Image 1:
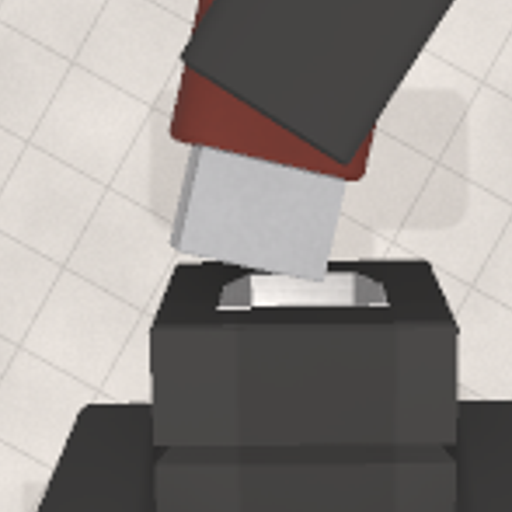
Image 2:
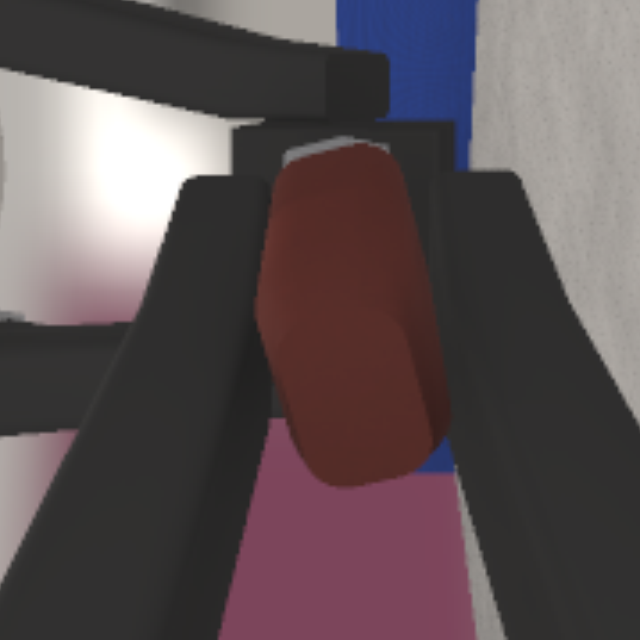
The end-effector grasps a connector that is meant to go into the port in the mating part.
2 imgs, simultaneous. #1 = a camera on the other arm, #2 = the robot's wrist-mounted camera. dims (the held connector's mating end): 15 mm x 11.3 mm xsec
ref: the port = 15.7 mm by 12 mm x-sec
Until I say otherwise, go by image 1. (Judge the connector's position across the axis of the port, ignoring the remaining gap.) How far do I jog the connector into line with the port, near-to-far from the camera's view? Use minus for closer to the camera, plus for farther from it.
-2.8 mm
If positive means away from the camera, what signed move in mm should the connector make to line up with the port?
-2.8 mm
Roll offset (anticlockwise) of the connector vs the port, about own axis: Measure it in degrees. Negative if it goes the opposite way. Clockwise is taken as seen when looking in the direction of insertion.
+13.1
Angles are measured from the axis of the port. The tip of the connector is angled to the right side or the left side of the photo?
It is angled to the left side.
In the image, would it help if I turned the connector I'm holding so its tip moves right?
Yes
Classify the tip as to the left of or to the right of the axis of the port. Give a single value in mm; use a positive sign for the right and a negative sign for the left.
-6.3
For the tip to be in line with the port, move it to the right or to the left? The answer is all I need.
Right
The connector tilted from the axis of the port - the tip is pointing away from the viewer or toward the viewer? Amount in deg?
Toward, 10.7°
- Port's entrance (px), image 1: (302, 289)
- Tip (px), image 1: (240, 262)
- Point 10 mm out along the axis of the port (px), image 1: (301, 192)
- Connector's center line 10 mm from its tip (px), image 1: (262, 167)
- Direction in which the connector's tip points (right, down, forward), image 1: [-0.23, 0.97, 0.04]
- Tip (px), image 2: (350, 199)
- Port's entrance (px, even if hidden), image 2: (331, 251)
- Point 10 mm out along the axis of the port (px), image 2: (313, 266)
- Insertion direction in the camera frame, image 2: [0.22, 0.04, 0.98]
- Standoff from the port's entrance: 2.3 mm
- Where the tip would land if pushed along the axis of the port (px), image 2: (353, 196)
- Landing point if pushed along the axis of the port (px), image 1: (241, 283)
